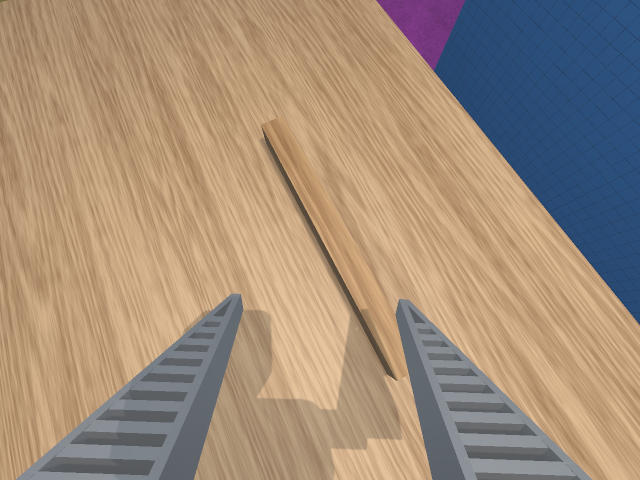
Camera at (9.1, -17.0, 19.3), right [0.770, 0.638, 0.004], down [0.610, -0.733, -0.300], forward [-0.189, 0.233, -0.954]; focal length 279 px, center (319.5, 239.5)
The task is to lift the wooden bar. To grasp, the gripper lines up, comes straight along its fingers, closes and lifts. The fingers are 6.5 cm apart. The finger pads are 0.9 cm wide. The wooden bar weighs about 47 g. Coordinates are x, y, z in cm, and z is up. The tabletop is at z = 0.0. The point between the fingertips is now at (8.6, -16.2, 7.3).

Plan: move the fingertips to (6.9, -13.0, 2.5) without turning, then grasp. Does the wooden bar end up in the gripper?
No.
